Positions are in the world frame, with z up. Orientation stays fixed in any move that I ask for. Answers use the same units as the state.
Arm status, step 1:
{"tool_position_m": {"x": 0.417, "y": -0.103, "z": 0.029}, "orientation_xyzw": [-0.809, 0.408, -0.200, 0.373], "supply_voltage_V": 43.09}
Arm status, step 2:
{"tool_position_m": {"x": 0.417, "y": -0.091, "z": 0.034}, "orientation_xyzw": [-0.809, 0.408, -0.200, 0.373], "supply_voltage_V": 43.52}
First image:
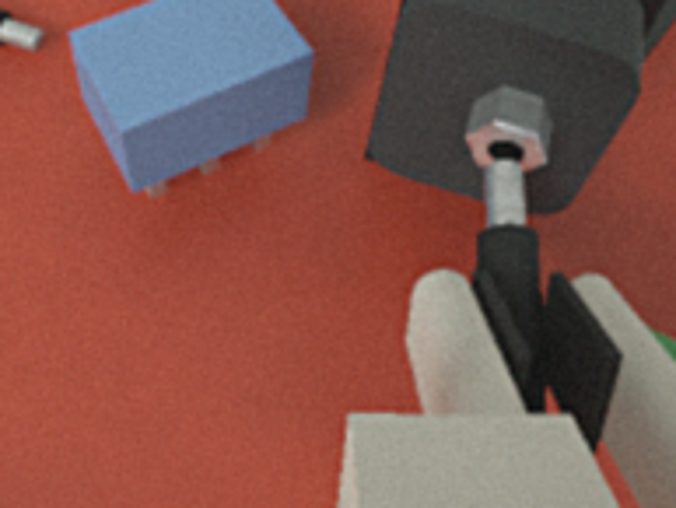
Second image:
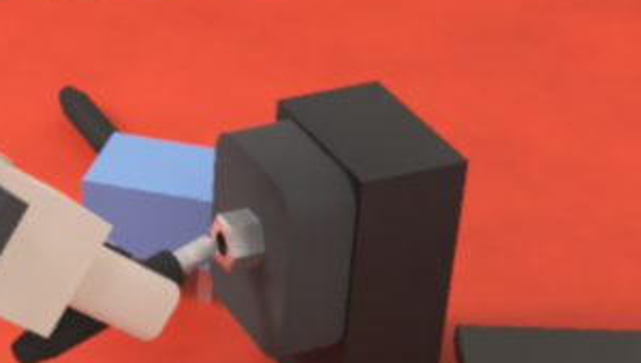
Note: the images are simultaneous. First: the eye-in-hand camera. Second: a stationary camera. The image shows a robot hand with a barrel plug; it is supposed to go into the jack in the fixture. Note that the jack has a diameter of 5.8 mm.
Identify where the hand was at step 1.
{"x": 0.417, "y": -0.103, "z": 0.029}

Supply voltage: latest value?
43.52 V

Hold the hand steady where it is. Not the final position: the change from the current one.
{"x": 0.000, "y": 0.000, "z": 0.000}
